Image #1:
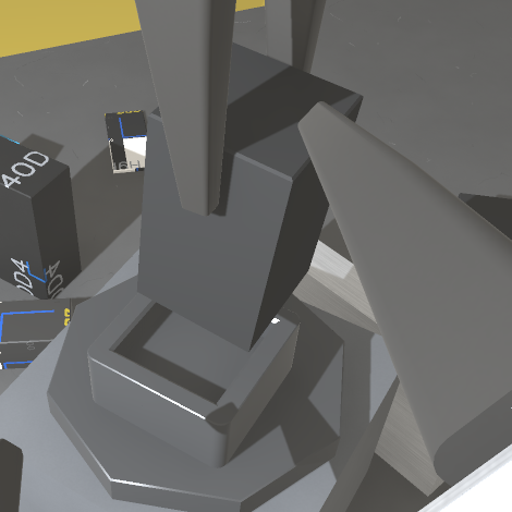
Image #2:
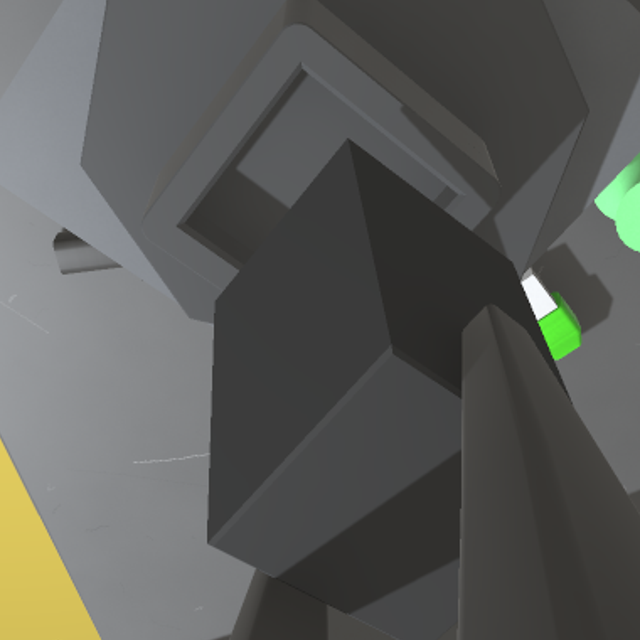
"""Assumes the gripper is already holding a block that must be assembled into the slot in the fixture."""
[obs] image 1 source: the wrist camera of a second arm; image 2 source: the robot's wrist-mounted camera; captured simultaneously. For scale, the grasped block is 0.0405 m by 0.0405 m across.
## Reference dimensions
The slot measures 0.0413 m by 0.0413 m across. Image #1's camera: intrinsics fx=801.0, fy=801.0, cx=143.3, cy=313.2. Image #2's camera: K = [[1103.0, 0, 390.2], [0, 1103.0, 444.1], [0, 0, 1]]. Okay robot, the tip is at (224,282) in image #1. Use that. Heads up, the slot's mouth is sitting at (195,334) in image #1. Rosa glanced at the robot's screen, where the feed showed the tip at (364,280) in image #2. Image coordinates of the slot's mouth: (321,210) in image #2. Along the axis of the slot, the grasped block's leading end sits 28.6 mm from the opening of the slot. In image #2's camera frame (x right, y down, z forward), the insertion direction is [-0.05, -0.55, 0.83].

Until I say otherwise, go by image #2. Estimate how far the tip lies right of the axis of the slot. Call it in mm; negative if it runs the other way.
8

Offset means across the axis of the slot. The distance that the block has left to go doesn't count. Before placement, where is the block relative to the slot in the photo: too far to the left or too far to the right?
It's too far to the right.

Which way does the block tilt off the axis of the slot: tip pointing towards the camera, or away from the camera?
Towards

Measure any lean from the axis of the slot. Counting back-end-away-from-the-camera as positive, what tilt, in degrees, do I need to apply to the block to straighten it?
-3.6 degrees

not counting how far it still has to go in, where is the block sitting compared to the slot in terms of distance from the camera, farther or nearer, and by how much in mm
farther, 3 mm

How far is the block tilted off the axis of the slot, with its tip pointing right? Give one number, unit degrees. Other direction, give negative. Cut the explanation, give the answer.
-3.7
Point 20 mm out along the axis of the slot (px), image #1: (196,296)
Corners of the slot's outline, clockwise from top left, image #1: (176,276), (275,321), (216,401), (113,348)
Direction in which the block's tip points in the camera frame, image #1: [-0.05, 0.62, 0.79]
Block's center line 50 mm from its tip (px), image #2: (393,434)
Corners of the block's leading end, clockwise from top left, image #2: (348,141), (507,261), (377,398), (219,299)
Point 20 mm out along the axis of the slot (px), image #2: (320,249)
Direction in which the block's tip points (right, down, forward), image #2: [-0.11, -0.60, 0.79]
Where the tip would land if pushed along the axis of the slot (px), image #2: (360,222)
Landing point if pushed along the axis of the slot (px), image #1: (219,338)

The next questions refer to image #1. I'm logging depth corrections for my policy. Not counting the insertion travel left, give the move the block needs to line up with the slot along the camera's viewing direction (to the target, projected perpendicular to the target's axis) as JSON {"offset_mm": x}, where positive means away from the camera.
{"offset_mm": 1}

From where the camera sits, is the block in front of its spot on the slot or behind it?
in front

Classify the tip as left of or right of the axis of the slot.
Right
